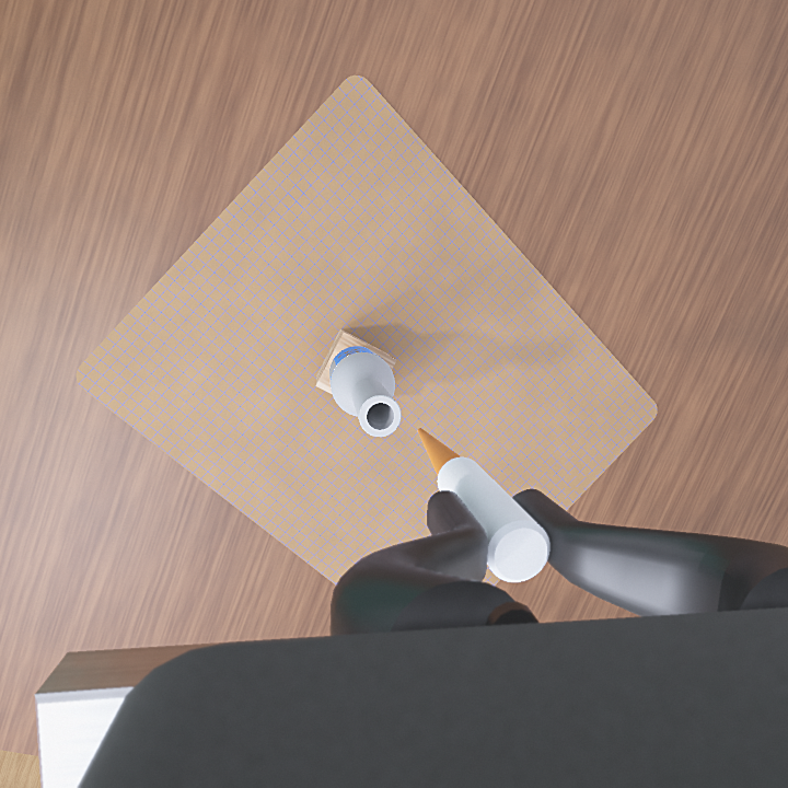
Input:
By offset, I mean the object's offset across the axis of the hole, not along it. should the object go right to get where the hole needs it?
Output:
no
